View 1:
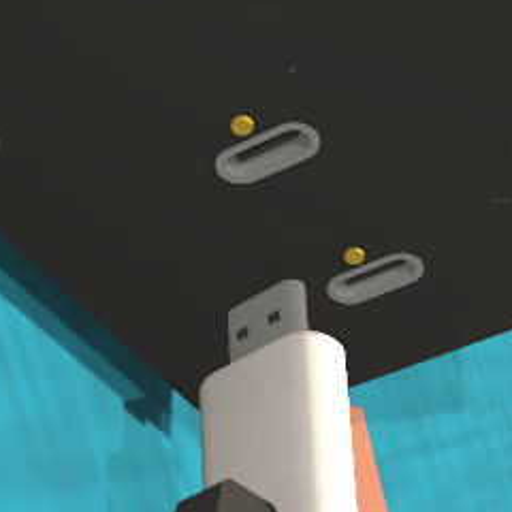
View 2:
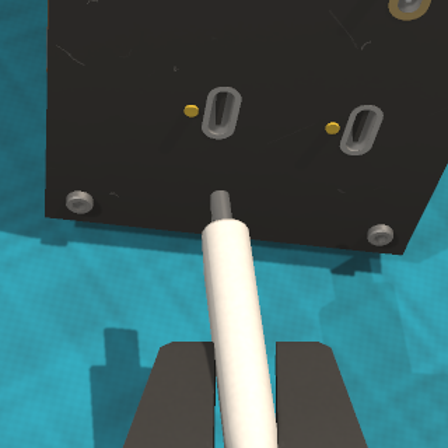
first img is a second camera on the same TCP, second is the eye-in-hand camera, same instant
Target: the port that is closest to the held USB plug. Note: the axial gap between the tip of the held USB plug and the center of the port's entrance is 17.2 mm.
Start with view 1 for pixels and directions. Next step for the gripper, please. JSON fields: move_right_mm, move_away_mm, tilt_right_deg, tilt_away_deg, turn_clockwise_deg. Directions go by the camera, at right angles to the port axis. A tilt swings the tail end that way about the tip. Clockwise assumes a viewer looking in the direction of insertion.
{"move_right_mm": 0.0, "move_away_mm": 0.0, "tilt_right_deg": -3, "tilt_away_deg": -6, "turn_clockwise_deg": 10}
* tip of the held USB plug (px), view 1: [266, 298]
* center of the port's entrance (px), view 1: [267, 153]
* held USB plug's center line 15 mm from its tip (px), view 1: [274, 448]
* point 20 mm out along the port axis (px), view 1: [265, 323]
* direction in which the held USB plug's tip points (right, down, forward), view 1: [-0.06, -0.92, 0.38]
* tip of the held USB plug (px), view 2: [219, 208]
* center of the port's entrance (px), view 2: [221, 113]
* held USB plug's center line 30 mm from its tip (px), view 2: [245, 401]
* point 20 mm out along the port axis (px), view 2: [219, 224]
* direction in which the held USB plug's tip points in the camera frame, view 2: [-0.12, -0.88, 0.45]
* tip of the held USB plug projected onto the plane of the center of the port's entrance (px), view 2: [221, 113]
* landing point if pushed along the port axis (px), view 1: [267, 153]

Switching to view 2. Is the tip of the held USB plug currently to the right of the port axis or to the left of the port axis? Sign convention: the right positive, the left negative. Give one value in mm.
0.0

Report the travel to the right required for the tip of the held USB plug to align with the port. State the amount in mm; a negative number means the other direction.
0.0
